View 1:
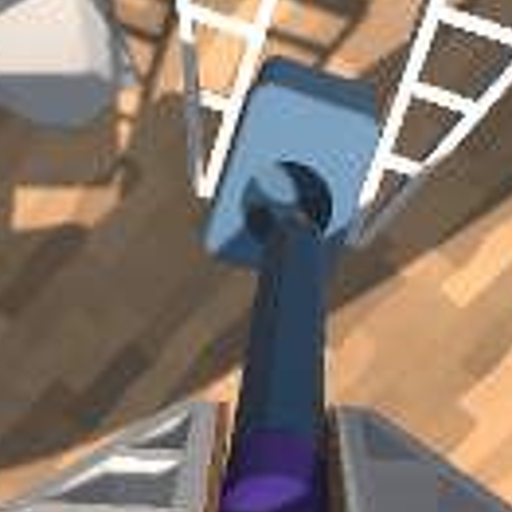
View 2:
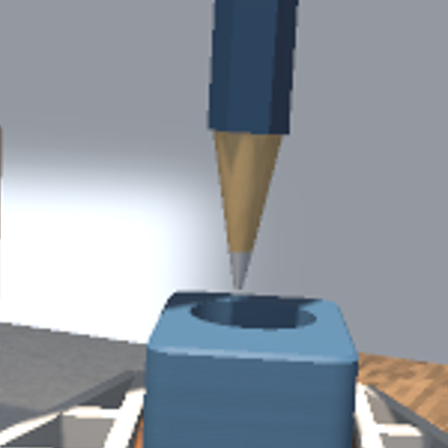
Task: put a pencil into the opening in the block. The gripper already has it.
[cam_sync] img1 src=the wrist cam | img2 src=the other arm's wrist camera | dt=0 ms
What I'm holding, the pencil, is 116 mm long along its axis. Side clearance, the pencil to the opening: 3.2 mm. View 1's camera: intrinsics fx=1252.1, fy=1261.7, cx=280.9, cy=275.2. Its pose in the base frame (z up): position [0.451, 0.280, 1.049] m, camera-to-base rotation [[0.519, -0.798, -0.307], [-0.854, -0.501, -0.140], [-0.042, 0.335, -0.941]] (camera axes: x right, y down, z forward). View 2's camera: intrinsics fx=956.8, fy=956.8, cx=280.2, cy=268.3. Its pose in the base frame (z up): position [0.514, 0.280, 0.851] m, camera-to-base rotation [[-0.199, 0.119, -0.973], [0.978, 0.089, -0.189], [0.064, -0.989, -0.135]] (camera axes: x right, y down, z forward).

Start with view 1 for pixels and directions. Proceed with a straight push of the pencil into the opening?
Yes. It's lined up and straight, so guide it straight in.

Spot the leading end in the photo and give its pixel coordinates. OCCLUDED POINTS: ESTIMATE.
(298, 212)

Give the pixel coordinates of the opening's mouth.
(286, 206)

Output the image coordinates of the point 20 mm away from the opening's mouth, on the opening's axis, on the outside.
(283, 236)

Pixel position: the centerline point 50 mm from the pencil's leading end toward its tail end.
(290, 302)

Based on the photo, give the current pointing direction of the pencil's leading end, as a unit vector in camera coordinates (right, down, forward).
[0.04, -0.30, 0.95]

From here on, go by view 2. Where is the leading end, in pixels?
(238, 289)

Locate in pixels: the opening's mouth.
(253, 314)

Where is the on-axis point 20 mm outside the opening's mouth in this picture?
(262, 164)

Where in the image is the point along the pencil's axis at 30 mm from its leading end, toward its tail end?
(252, 58)

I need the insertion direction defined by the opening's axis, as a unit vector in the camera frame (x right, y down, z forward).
[-0.07, 0.98, 0.17]

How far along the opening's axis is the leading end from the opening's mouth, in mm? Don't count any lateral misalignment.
3.3 mm

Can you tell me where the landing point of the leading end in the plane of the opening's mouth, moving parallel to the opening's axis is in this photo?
(236, 314)

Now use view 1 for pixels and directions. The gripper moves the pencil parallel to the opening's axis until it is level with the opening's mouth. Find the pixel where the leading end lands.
(298, 207)
